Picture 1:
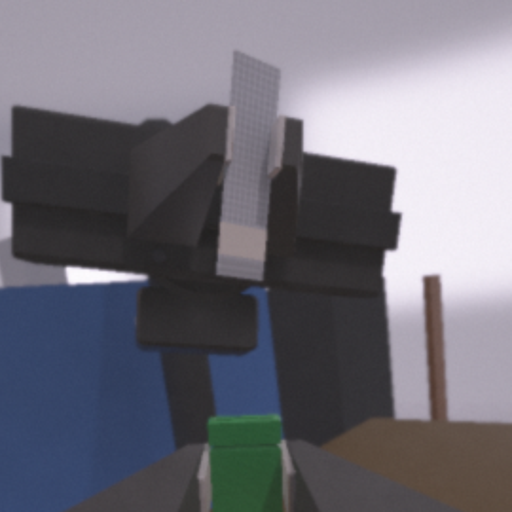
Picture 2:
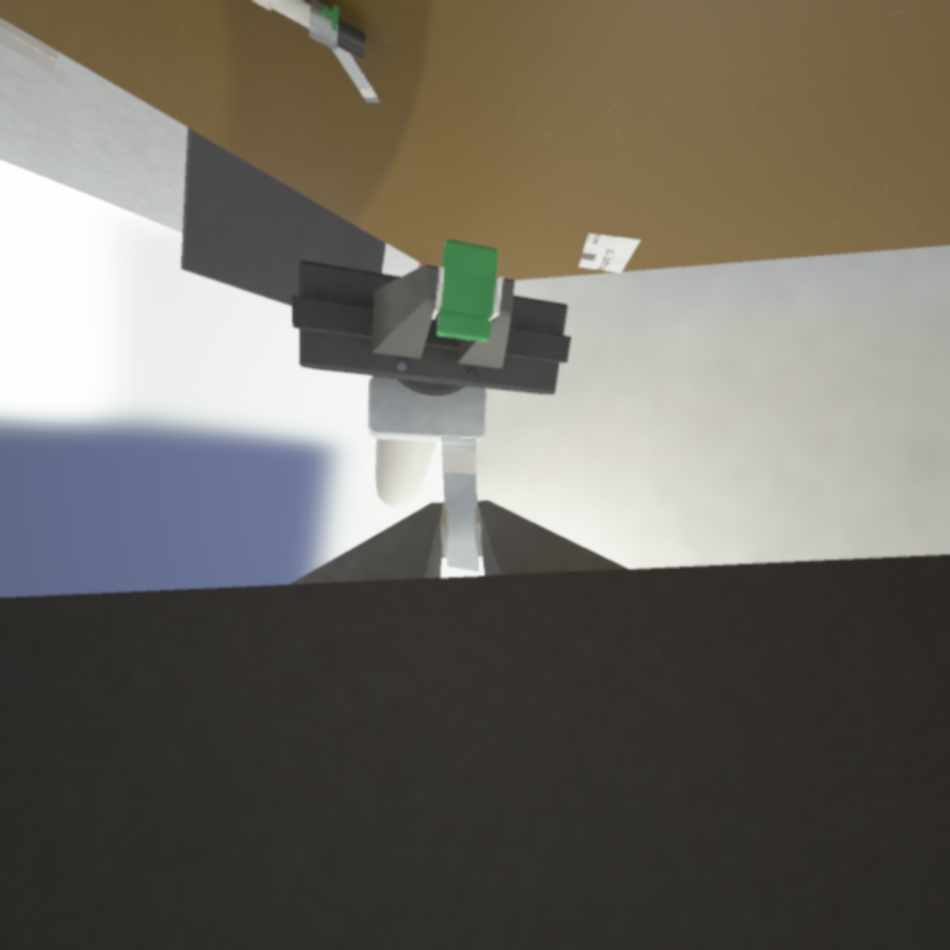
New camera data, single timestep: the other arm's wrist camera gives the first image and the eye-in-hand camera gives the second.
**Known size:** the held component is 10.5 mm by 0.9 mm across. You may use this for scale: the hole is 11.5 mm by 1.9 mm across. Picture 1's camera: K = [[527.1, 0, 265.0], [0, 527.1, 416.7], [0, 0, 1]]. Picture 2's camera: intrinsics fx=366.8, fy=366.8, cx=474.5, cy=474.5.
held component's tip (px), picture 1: [240, 277]
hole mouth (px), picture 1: [244, 417]
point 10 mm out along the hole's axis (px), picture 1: [242, 368]
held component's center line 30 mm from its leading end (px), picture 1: [253, 117]
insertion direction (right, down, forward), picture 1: [0.03, 0.98, 0.21]
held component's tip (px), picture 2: [458, 437]
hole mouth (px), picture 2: [463, 337]
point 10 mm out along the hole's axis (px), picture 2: [459, 373]
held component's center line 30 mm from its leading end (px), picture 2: [461, 537]
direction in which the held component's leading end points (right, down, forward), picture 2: [-0.02, -0.98, -0.21]
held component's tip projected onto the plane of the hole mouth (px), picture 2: [467, 334]
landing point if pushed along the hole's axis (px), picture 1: [244, 411]

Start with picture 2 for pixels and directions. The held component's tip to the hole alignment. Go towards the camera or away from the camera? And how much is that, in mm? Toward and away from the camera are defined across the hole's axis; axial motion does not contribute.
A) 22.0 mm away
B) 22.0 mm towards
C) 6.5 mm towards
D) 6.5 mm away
D

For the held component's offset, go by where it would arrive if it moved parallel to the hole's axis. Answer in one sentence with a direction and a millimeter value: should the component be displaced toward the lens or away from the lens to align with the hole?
It should be displaced 6.5 mm away from the lens.

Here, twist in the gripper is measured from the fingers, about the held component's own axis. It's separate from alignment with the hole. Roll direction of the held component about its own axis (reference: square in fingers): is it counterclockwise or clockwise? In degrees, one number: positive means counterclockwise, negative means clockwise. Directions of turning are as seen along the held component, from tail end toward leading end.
24

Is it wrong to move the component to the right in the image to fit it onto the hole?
Yes

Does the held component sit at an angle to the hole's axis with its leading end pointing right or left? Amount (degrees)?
left, 7°

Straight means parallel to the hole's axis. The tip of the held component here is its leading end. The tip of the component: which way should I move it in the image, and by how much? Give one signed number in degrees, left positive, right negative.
-7°

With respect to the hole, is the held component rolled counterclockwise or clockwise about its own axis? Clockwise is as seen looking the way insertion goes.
counterclockwise
